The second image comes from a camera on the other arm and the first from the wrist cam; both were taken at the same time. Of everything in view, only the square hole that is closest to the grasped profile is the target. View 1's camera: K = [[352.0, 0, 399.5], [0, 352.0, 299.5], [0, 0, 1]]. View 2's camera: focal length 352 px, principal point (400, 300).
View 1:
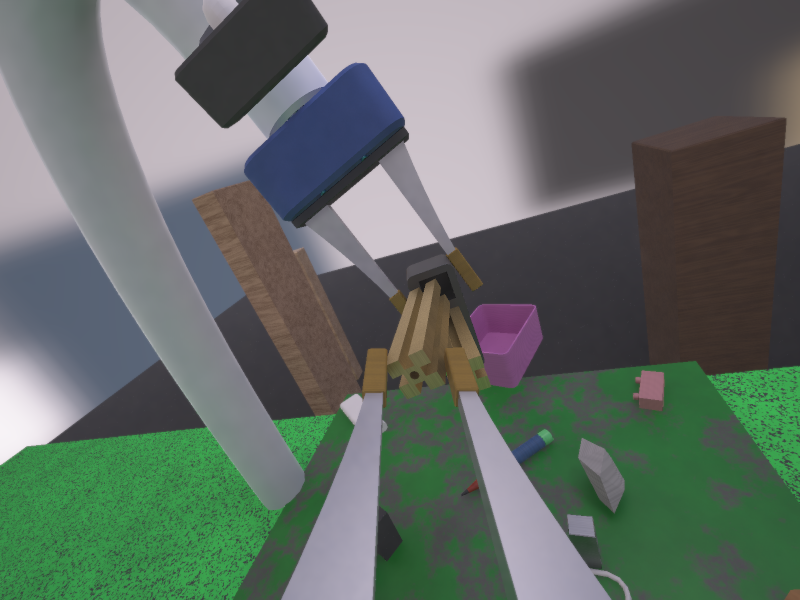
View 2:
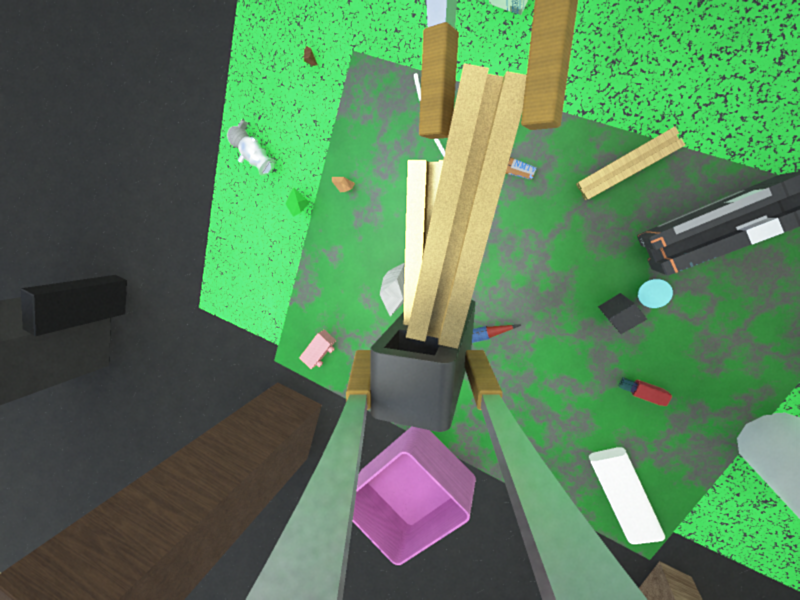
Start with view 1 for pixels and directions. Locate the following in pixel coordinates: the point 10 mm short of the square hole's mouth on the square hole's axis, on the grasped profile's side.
(438, 294)
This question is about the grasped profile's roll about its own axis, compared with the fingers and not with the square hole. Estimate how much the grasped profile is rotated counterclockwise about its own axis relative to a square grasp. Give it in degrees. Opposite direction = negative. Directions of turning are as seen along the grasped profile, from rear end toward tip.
32
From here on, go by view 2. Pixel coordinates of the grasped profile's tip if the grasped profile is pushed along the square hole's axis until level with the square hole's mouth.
(431, 341)
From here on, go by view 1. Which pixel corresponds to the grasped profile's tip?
(429, 297)
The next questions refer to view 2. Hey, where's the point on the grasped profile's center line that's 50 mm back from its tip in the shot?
(462, 206)
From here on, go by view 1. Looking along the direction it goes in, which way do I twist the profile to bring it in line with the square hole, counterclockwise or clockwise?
Twist it 11° clockwise.
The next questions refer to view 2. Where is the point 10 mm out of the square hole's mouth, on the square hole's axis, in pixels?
(416, 318)
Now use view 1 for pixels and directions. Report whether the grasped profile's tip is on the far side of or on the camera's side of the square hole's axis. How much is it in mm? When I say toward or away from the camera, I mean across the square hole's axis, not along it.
Far side, 2.2 mm
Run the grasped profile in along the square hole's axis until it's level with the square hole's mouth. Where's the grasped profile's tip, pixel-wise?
(429, 295)
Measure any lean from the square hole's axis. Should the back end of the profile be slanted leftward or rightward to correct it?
It should be slanted rightward.
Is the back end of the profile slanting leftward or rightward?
It slants leftward.
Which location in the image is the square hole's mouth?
(437, 289)
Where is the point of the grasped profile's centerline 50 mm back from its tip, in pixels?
(423, 332)
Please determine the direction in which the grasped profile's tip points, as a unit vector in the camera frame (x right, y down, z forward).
[0.15, -0.39, 0.91]
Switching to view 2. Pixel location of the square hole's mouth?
(415, 341)
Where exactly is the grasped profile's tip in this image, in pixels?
(432, 332)
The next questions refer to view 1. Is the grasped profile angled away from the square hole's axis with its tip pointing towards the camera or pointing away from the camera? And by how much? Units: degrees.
0°
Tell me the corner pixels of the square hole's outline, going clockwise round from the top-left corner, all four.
(418, 281), (446, 271), (456, 297), (428, 307)
